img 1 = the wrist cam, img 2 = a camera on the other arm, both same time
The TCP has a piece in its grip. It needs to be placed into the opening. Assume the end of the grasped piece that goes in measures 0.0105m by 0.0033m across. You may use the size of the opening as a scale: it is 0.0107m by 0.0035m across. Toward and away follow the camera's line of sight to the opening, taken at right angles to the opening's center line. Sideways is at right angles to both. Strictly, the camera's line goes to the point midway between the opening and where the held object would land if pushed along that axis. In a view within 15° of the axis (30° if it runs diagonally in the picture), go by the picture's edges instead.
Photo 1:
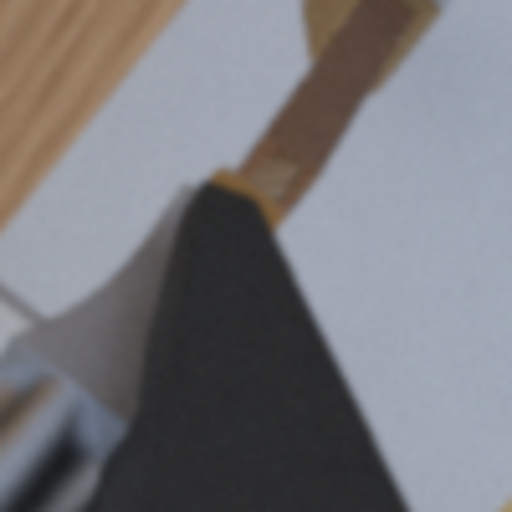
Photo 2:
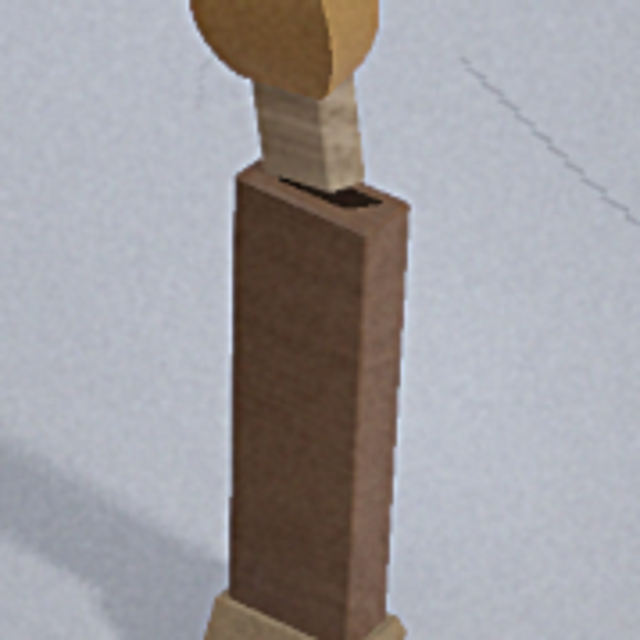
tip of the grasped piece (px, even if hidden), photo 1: [263, 192]
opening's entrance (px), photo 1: [257, 200]
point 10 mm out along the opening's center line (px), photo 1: [227, 246]
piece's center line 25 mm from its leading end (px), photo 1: [178, 284]
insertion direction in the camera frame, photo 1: [0.36, -0.46, 0.81]
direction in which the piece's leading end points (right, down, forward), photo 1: [0.37, -0.33, 0.87]
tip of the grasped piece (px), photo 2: [307, 174]
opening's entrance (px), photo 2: [322, 187]
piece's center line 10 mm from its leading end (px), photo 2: [294, 75]
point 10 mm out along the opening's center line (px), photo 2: [326, 89]
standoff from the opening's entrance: 1 mm
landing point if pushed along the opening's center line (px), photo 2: [306, 180]
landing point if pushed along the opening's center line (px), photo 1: [265, 190]
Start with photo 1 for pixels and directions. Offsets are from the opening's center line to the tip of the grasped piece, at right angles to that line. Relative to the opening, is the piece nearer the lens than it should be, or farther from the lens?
Nearer
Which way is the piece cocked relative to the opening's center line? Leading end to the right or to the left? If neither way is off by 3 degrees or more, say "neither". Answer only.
right
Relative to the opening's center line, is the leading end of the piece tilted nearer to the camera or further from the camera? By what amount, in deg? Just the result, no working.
7 degrees further
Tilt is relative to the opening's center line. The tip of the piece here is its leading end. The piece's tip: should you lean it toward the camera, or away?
toward
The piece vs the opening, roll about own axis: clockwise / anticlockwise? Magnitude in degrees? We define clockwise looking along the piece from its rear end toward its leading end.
2 degrees anticlockwise
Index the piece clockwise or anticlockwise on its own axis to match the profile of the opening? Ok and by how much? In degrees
2 degrees clockwise
